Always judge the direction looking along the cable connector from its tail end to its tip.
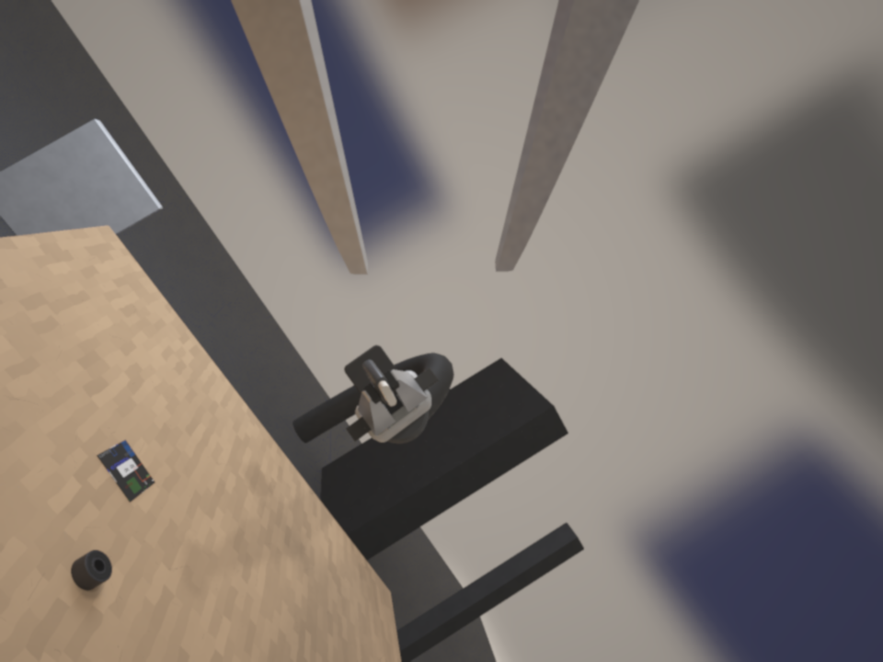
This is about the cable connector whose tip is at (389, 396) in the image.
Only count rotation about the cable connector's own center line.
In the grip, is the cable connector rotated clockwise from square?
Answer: no
